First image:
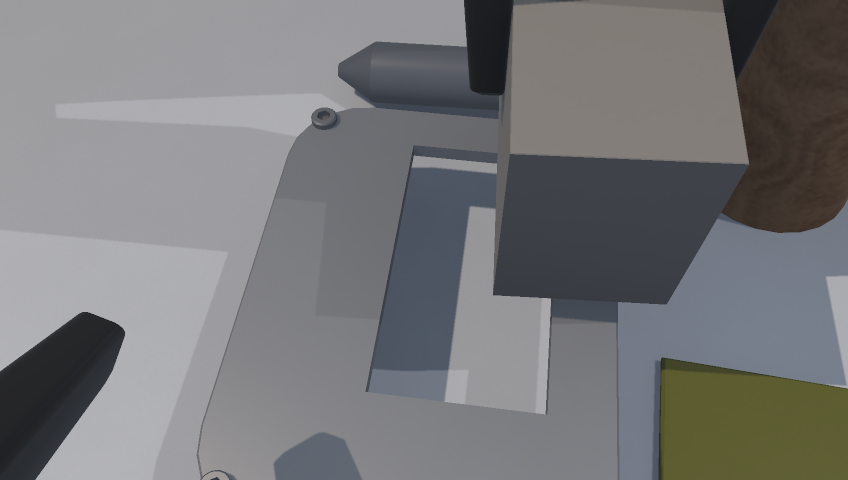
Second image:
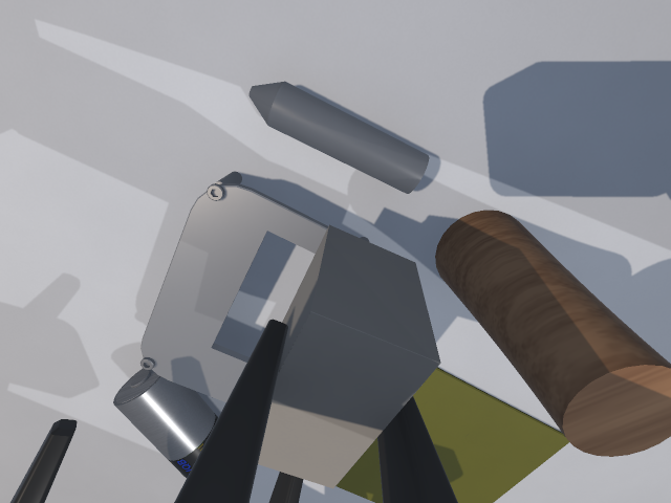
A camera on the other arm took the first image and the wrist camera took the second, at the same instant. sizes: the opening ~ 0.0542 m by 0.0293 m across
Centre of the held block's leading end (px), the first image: (575, 166)
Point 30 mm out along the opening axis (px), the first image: (481, 151)
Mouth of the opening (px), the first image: (472, 263)
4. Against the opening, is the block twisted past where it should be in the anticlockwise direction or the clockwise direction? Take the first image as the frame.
anticlockwise
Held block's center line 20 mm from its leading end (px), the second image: (331, 352)
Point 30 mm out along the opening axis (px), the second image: (255, 368)
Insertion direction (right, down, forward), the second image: [0.02, -0.39, 0.92]
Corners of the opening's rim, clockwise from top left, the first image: (413, 145), (559, 159), (547, 414), (365, 391)
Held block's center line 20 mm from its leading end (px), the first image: (593, 94)
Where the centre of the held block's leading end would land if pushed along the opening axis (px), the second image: (336, 293)
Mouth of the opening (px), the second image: (274, 310)
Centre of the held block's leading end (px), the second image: (336, 308)
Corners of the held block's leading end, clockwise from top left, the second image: (329, 224), (415, 262), (341, 373), (270, 346)
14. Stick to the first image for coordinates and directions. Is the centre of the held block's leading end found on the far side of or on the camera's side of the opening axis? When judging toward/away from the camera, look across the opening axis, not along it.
Far side
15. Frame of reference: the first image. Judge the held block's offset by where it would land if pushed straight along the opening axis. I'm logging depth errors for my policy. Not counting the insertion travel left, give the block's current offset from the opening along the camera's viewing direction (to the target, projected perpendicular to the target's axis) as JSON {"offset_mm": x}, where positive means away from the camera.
{"offset_mm": 18.0}
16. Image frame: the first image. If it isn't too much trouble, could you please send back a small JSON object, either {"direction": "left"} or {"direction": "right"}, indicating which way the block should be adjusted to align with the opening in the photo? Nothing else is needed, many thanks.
{"direction": "left"}
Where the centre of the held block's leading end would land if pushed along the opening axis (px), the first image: (567, 199)
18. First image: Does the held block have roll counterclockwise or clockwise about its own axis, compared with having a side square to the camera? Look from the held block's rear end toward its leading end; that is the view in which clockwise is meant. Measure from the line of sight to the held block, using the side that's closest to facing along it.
Counterclockwise
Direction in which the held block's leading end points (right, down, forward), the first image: [0.03, 0.49, 0.87]
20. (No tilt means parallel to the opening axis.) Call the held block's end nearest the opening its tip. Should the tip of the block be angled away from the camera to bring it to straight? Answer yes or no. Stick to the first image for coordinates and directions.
no
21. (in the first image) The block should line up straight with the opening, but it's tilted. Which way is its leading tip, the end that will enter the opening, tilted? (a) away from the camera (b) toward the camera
a
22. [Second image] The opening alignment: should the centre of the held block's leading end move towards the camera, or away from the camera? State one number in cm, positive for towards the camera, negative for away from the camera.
-1.14
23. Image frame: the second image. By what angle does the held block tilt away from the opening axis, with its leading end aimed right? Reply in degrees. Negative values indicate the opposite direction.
+2
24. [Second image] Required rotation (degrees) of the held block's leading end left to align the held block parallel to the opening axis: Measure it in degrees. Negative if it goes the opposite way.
+2
